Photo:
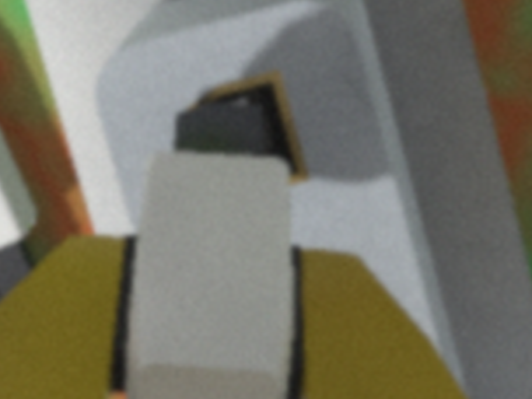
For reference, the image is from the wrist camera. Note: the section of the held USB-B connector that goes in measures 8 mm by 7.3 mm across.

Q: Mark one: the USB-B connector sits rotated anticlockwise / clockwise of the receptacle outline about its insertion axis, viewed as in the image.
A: clockwise

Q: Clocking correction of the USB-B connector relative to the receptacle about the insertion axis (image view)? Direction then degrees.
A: CCW 20 deg

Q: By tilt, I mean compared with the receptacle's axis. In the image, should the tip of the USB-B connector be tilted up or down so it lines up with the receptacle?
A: down

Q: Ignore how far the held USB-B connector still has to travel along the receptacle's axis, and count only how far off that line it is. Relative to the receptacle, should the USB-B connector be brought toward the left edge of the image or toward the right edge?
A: It should be brought toward the right edge.

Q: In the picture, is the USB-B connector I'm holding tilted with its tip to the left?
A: Yes

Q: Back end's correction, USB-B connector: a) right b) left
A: b

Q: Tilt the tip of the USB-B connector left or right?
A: Right
